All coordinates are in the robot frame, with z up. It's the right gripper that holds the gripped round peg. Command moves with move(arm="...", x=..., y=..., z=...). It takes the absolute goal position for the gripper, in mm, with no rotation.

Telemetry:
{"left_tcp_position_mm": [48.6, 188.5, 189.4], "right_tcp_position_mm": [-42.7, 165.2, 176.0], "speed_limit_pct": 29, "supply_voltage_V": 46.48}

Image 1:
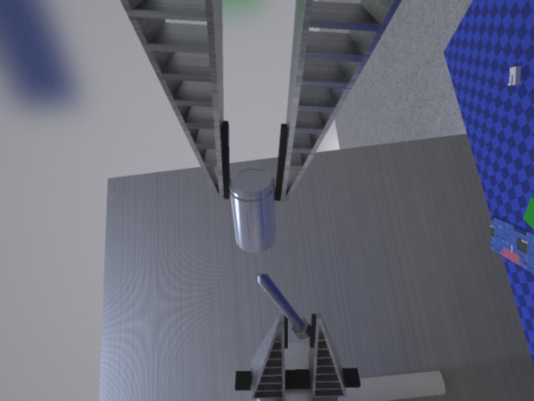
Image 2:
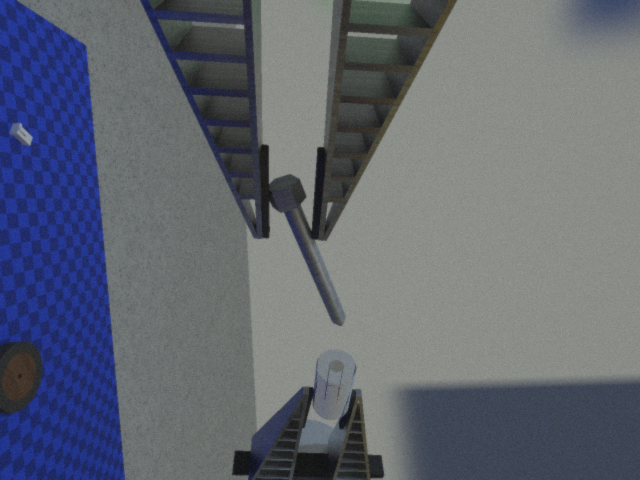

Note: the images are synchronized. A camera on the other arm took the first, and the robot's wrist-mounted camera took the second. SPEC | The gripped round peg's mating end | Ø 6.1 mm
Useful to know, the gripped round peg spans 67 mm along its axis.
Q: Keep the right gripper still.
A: move(arm="right", x=-42.7, y=165.2, z=176.0)
